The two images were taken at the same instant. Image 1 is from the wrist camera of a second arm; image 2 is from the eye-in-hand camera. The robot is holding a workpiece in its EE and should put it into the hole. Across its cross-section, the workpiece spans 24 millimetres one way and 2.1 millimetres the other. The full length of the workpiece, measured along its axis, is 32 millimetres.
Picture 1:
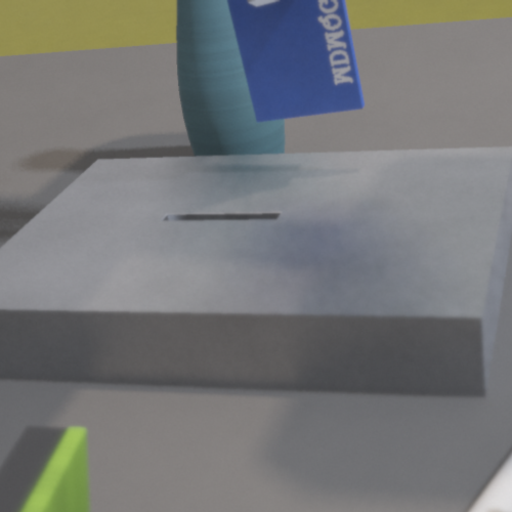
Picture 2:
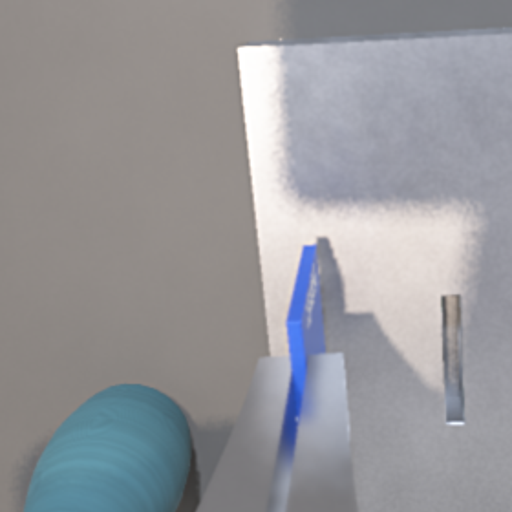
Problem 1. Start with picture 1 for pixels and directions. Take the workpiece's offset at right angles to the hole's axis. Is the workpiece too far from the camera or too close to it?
Too far from the camera, by 17 mm.

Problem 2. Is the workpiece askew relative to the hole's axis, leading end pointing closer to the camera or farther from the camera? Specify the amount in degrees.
2° closer

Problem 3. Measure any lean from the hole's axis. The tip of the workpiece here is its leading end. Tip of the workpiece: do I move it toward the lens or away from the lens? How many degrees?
Away from the lens, 2°

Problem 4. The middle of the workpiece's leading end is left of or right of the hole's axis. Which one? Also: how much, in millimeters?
22 mm right

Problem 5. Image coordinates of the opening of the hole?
x=220, y=216

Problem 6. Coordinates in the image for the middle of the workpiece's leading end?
x=310, y=114

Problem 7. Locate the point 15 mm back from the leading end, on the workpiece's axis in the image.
x=295, y=45

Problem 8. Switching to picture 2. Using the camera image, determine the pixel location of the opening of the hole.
x=453, y=361

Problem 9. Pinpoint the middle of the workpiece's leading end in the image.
x=315, y=311

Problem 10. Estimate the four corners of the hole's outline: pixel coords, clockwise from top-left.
x=441, y=296, x=460, y=295, x=463, y=422, x=446, y=423

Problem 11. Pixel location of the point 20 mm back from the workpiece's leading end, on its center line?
x=307, y=363

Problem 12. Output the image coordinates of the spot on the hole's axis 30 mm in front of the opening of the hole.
x=464, y=427

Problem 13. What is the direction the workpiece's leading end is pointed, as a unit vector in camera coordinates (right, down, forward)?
[-0.01, -0.45, 0.89]

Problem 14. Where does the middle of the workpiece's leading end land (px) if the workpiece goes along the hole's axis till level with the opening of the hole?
x=320, y=289

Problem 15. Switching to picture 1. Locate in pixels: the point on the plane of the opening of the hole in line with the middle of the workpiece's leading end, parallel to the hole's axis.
x=317, y=169

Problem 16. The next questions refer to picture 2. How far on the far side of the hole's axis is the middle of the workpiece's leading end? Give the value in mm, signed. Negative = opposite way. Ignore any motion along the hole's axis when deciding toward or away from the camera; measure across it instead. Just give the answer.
-14

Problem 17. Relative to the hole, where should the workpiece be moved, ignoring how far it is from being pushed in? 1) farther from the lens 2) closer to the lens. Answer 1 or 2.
1
